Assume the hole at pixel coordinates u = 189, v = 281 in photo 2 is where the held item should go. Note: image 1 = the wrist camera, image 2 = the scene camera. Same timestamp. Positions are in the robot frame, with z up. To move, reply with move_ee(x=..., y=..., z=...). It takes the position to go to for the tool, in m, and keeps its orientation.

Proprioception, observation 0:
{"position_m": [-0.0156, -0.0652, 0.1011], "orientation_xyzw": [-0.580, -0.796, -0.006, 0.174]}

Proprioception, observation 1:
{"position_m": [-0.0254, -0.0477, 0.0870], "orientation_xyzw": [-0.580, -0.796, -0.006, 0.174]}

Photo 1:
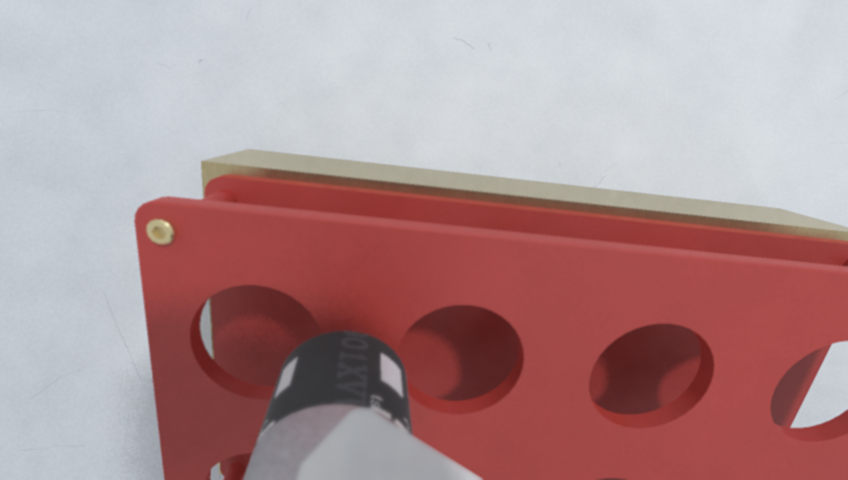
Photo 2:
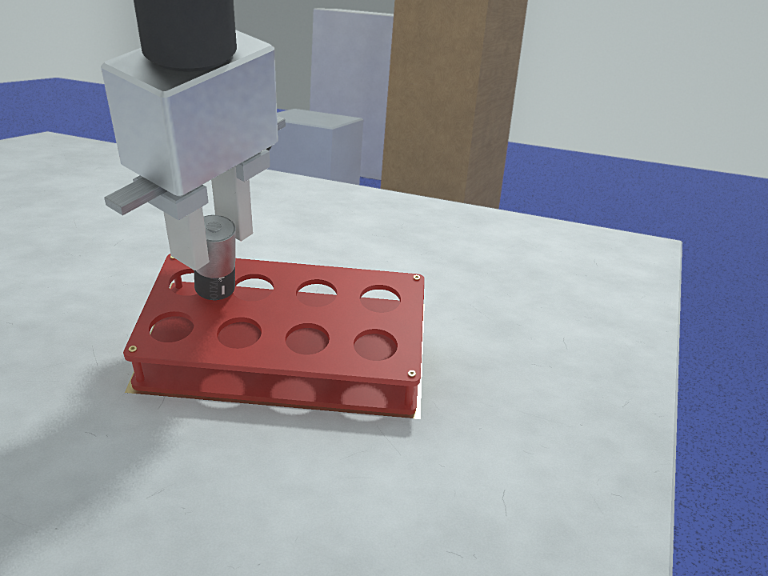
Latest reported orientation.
[-0.580, -0.796, -0.006, 0.174]
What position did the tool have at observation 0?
[-0.0156, -0.0652, 0.1011]
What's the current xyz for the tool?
[-0.0254, -0.0477, 0.0870]
